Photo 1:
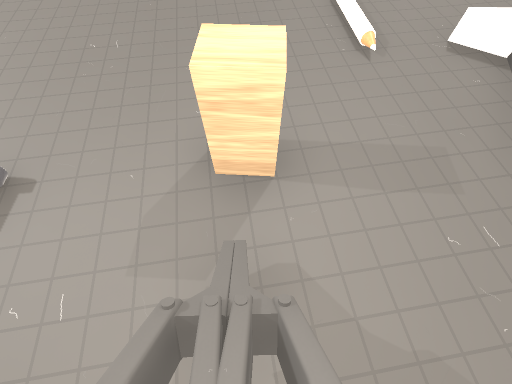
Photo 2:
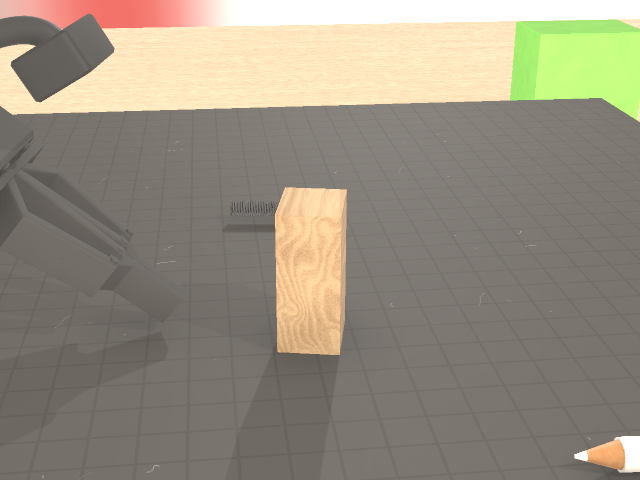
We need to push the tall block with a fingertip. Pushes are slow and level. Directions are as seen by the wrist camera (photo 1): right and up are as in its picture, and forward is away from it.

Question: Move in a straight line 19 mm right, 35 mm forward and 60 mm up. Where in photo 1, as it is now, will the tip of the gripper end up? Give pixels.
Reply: [268, 152]

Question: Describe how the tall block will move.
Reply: It slides, and turns counterclockwise by about 25° (seen from above).

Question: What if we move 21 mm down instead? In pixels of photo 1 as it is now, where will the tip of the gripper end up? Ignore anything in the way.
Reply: [235, 295]
